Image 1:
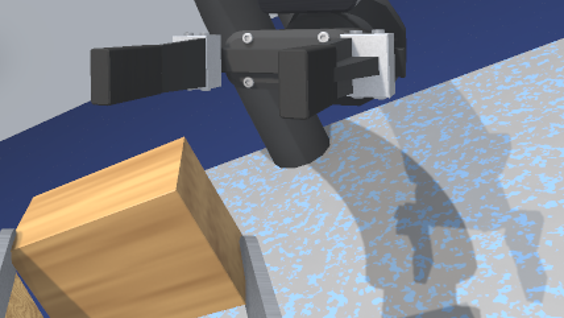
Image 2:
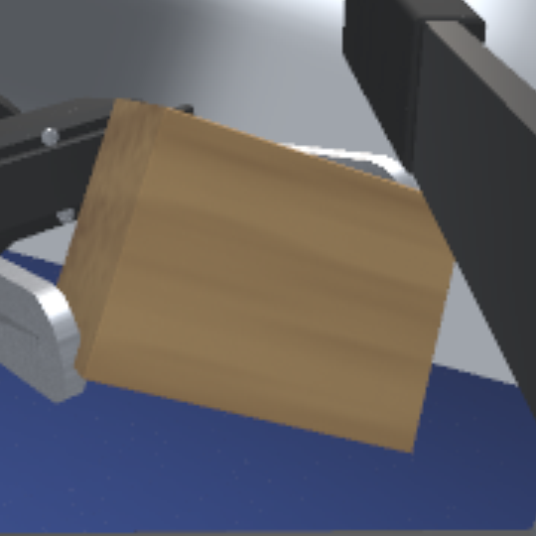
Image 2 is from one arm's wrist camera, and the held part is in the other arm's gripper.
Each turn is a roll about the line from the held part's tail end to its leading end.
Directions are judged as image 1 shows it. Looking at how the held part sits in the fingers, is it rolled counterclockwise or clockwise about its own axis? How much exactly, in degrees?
31° counterclockwise
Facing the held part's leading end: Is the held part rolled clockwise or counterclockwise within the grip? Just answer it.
Clockwise
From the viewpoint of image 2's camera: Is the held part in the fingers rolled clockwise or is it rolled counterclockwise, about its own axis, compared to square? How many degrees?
31° clockwise
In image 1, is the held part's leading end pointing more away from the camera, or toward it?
Away
